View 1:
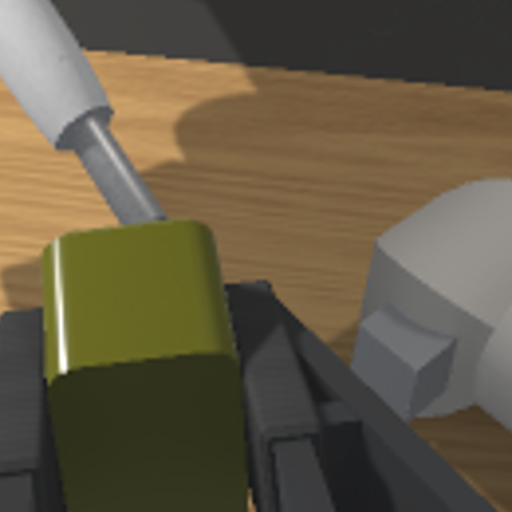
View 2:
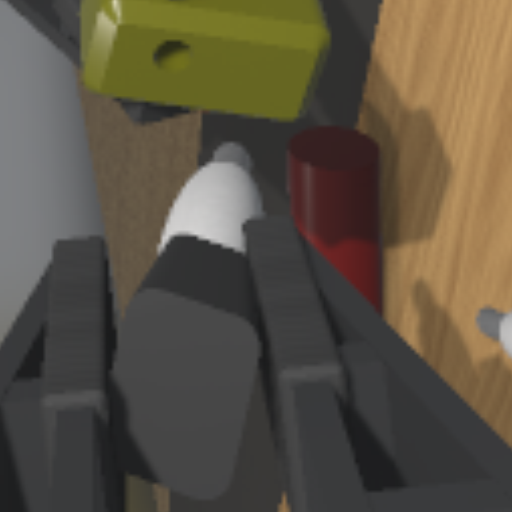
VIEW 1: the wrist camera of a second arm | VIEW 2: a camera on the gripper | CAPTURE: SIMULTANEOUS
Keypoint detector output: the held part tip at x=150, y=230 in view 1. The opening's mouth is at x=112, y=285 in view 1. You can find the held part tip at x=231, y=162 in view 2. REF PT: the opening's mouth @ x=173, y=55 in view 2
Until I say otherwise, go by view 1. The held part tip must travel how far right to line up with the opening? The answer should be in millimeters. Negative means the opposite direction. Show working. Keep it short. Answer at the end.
Tip at x=150, y=230, opening at x=112, y=285
Gap along the axis ≈ 12.4 mm
Pushed straight in, it lands at x=164, y=329
Its miss has a component of 45.7 px right
Scale that way ≈ 9.86 px/mm
Offset = 45.7 / 9.86 = 4.6 mm
So: -4.6

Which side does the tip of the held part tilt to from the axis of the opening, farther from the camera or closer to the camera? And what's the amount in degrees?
farther, 20°

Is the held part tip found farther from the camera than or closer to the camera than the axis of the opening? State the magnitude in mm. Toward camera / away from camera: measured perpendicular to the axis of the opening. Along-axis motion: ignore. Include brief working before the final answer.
View 1: tip at x=150, y=230, opening at x=112, y=285
View 2: tip at x=231, y=162, opening at x=173, y=55
Let g be the gap along the axis, d the offset away from view 1's camera, and s the offset to the right in view 1
s ≈ 4.6 mm
In view 1 it looks 5.2 mm out along the axis: 0.78 g - 0.62 d + 0.01 s = 5.2
In view 2 it looks 5.4 mm across the axis (right is positive): 0.94 d - 0.34 s = 5.4
Solving: g = 12.5 mm, d = 7.4 mm
So: farther, 7.4 mm

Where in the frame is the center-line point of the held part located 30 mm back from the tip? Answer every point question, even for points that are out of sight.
x=19, y=29

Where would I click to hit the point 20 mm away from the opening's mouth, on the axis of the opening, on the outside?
x=97, y=136

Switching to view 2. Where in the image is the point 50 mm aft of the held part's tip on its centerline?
x=192, y=332

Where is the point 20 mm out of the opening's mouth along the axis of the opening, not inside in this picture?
x=189, y=175

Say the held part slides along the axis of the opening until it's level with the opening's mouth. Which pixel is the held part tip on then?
x=218, y=90

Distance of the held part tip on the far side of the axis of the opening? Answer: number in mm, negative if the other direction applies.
7.0

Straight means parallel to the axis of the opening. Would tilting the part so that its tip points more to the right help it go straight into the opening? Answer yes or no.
no
